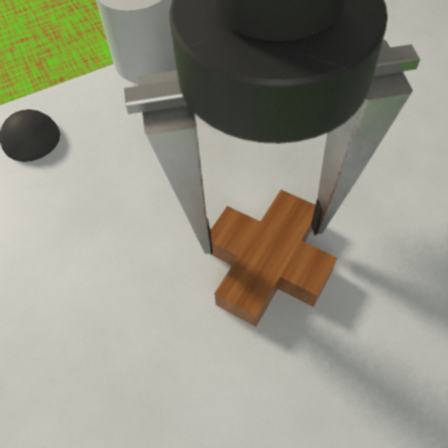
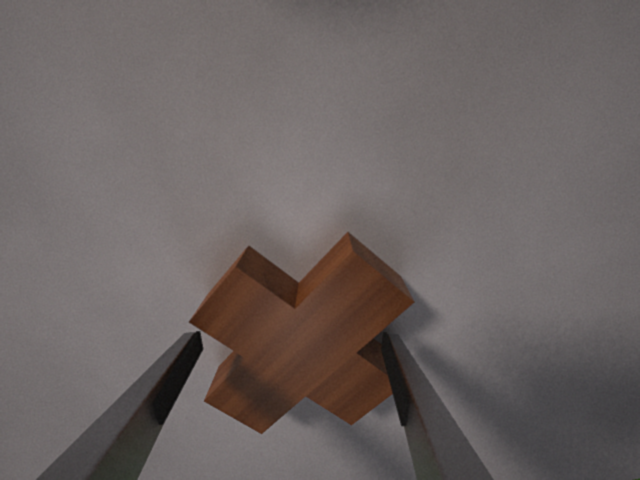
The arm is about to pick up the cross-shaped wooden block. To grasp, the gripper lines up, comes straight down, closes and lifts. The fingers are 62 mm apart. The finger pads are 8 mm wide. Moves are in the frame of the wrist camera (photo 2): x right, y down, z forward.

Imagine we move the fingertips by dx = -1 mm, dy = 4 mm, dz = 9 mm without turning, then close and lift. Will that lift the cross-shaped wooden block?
Yes.

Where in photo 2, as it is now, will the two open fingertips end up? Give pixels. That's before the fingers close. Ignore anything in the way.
(208, 343) and (373, 344)

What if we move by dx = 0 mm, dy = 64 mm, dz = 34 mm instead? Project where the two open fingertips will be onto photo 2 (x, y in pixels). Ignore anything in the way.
(231, 453) and (365, 454)
